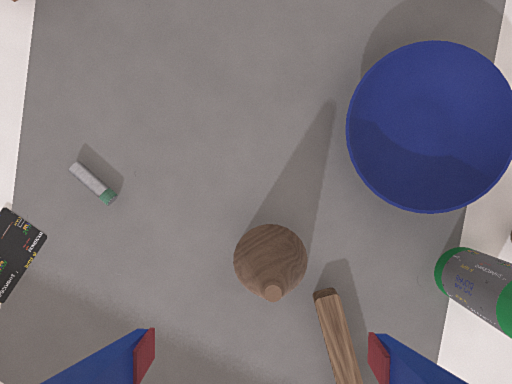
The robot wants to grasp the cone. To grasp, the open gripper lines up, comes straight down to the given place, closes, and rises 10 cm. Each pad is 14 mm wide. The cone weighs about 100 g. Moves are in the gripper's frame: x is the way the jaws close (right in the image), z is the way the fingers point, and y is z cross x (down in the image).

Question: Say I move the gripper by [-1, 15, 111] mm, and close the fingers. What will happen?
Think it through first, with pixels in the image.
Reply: Open fingertips: [200, 290] and [321, 292]
Their height above the table: 89 mm
Way in: clear.
The fingers overlap it by 6 mm from their tips.
Width at the pads: 15 mm
Once gripped, the pads press on it about 20° from head-on.
Weight: about 100 g
Center of mass: [270, 268], 1 mm horizontally from the middle of where it's gripped
The pads can hold that.
Answer: It's held firmly, and lifts cleanly.
